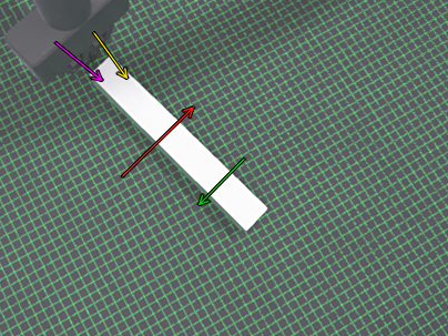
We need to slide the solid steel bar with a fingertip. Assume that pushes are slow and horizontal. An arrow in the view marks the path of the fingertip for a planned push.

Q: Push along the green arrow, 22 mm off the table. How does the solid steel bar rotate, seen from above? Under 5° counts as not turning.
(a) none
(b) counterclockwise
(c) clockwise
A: c
